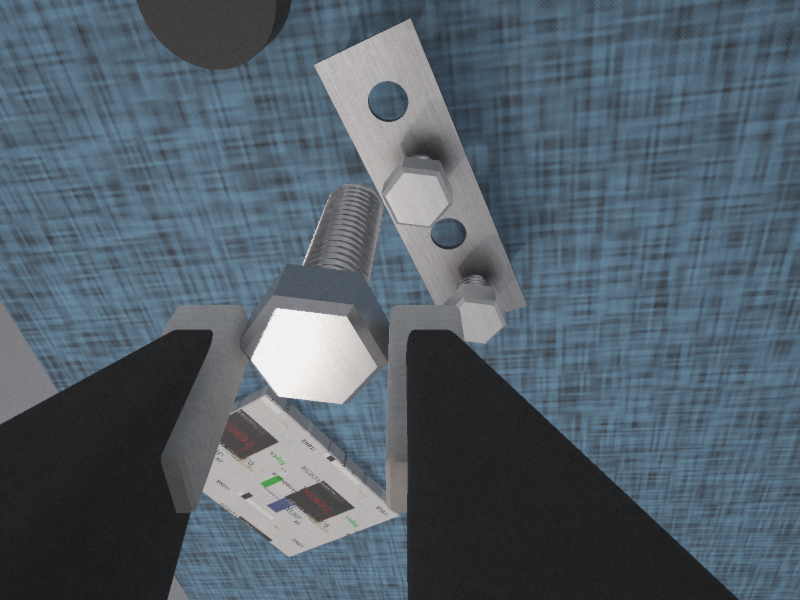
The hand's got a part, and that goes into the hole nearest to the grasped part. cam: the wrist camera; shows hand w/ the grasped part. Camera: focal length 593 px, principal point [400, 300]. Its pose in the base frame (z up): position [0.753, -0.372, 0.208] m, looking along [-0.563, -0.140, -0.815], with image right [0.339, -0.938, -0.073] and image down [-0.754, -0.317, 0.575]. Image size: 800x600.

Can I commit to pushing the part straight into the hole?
Yes. It's lined up and straight, so guide it straight in.
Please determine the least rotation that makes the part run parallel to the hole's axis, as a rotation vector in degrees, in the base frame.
[0, 0, 0]
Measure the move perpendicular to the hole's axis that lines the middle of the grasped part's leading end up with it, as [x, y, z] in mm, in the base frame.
[0.0, -0.2, 0.0]
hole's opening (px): [388, 102]
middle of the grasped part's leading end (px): [355, 208]
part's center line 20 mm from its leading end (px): [340, 258]
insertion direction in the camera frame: [0.07, -0.58, 0.81]
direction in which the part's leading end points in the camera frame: [0.07, -0.57, 0.82]
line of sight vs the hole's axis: 18°
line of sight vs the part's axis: 28°
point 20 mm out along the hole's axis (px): [381, 123]
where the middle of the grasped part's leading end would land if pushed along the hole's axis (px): [387, 101]
